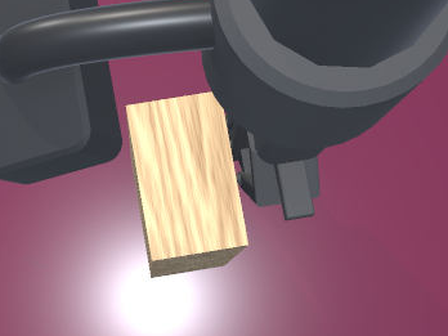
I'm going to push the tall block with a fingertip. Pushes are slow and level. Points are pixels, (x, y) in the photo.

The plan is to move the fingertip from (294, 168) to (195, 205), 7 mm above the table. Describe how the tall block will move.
It slides along with almost no turn.
